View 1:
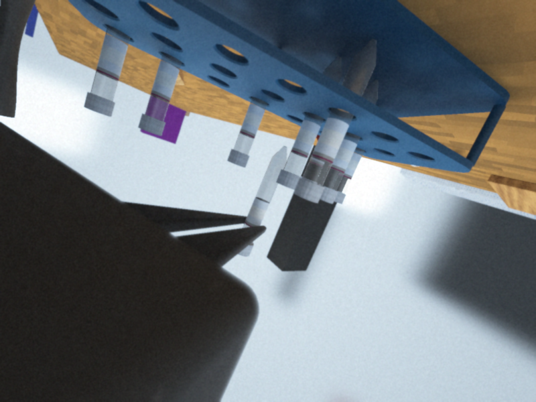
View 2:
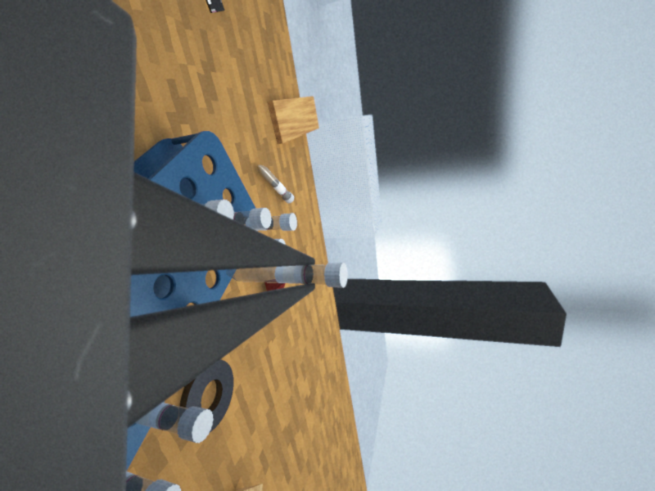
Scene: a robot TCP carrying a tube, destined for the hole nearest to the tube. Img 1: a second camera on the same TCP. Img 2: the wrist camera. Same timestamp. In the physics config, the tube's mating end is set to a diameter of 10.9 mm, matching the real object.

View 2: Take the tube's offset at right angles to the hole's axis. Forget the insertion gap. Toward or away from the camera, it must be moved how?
Away from the camera
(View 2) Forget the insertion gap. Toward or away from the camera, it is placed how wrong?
Too much toward the camera
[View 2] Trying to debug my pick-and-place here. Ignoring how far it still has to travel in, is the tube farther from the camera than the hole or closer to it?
Closer
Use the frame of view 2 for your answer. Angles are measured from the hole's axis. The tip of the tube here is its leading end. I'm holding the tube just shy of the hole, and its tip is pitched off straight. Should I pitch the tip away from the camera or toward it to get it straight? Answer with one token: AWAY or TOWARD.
TOWARD
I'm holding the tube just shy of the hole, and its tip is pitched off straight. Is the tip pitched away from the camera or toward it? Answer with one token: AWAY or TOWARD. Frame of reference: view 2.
AWAY
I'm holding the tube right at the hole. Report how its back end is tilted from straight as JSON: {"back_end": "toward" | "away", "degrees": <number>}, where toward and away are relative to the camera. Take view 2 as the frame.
{"back_end": "toward", "degrees": 2}
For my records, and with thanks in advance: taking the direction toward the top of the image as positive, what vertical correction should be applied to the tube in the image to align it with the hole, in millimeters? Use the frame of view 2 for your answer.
-4.1 mm
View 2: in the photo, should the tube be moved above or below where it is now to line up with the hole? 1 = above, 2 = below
2
